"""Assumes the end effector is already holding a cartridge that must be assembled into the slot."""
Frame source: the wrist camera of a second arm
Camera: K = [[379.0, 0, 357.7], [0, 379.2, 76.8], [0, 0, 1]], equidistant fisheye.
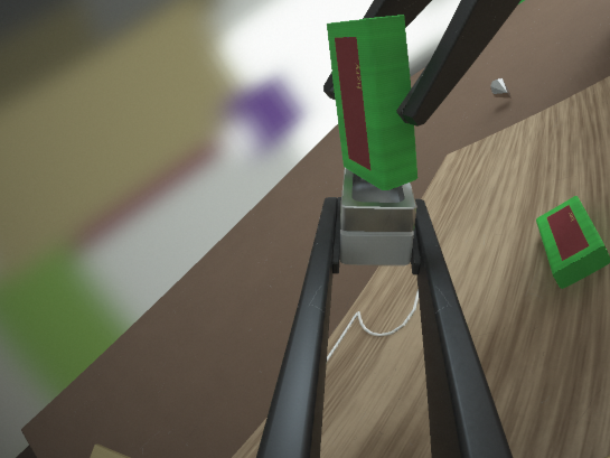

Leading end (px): (378, 172)
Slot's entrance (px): (376, 180)
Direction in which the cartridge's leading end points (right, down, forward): [0.11, 0.98, 0.15]
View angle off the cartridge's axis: 67°
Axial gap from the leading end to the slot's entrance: 3.1 mm
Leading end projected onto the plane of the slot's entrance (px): (378, 180)
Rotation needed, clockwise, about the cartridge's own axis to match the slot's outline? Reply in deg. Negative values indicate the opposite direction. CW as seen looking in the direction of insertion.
29
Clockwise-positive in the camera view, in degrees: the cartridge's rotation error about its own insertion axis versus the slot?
-29°
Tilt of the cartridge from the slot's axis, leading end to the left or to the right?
Right
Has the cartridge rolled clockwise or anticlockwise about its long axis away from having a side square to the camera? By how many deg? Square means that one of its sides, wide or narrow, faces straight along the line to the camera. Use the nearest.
Anticlockwise, 30°
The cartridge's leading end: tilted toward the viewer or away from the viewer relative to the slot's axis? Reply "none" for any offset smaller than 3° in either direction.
none
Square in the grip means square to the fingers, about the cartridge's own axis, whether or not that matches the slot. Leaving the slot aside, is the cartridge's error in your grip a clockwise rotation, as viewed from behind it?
Yes
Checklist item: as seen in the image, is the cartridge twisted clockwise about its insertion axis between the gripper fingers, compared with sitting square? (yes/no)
Yes
